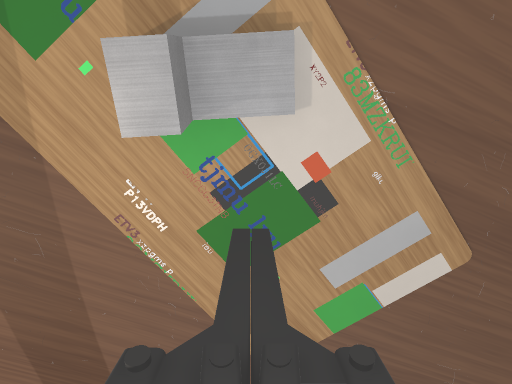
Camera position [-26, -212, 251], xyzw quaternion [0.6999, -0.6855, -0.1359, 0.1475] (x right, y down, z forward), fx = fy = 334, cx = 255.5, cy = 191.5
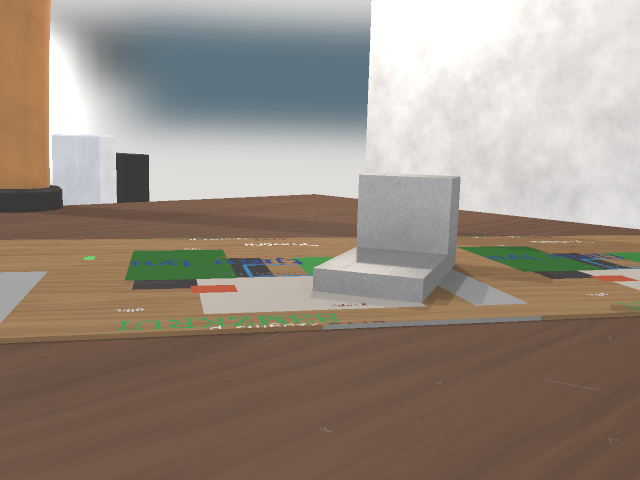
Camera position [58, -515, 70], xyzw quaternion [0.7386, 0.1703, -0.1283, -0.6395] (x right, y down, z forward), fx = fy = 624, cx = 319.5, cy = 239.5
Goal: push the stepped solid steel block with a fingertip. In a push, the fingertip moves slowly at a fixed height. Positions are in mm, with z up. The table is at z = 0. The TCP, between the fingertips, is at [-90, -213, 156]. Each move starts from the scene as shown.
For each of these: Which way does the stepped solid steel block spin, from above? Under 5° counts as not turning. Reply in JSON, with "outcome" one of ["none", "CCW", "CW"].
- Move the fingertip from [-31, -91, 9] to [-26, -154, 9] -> {"outcome": "CW"}
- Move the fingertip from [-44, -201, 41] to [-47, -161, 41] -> {"outcome": "none"}
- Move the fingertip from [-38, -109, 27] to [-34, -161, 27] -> {"outcome": "CW"}
